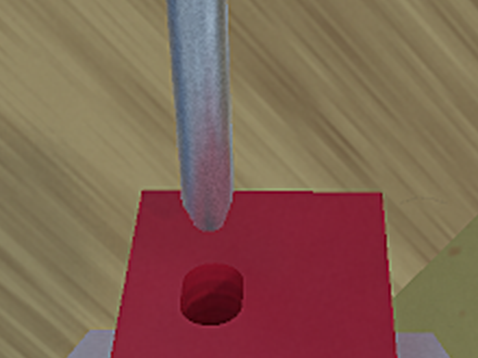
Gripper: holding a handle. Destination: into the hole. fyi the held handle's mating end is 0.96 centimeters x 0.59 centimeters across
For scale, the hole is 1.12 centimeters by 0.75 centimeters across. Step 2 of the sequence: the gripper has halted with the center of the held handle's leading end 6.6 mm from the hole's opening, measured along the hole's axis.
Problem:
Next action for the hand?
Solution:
Shift the handle 6.6 mm nearer to the camera. Then slide it straight in.

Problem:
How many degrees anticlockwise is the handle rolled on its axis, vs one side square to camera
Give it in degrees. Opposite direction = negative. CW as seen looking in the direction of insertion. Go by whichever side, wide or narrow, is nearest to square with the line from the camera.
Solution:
-6
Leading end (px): [209, 216]
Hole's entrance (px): [212, 293]
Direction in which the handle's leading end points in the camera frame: [-0.02, 0.71, 0.71]
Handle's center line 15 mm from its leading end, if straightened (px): [202, 108]
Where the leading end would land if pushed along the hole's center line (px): [212, 257]
